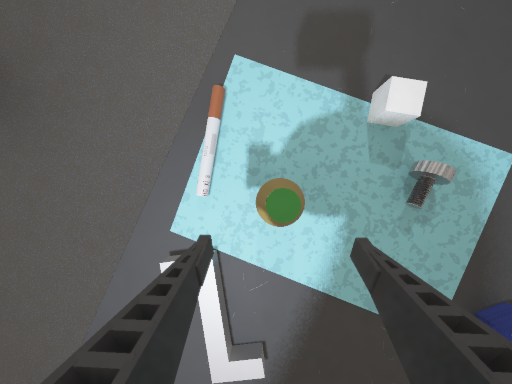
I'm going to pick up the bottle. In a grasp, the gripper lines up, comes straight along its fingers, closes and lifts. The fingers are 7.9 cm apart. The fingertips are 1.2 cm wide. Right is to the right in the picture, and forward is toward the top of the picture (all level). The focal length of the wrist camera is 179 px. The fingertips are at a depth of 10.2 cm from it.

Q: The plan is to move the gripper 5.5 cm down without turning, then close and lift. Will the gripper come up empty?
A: Yes
